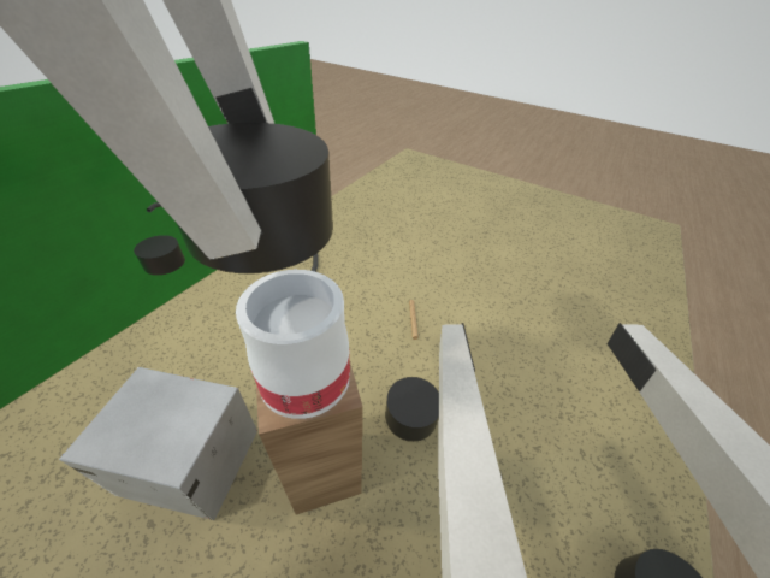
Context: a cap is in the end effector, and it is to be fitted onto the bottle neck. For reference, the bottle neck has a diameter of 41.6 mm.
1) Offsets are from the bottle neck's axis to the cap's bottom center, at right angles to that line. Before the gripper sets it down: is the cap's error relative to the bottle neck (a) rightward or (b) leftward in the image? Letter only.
b

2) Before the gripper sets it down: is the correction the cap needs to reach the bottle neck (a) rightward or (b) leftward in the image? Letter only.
a

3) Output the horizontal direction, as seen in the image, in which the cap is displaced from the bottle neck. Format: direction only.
left

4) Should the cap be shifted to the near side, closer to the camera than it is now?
Yes
